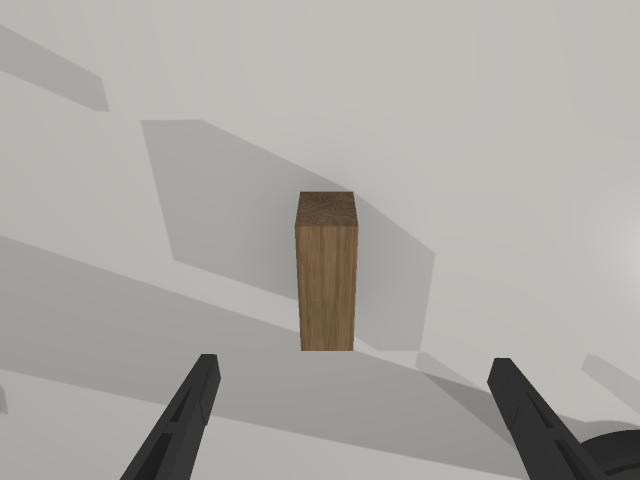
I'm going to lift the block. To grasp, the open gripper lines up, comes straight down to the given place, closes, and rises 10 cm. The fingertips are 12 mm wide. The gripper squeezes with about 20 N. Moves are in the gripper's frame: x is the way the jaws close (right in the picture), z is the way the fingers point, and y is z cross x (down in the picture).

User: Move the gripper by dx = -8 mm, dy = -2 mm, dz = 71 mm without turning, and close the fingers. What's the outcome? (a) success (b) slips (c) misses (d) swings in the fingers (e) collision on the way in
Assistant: a

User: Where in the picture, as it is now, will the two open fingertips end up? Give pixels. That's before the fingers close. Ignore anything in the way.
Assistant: (236, 250) and (421, 252)

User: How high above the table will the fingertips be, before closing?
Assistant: 8 mm

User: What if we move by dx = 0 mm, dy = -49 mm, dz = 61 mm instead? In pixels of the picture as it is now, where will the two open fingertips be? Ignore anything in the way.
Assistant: (240, 164) and (461, 166)

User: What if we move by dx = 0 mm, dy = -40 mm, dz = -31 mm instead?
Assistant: (158, 348) and (588, 354)

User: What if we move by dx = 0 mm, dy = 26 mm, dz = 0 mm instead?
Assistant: (228, 415) and (474, 419)

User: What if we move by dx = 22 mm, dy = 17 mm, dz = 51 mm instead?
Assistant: (297, 308) and (490, 310)
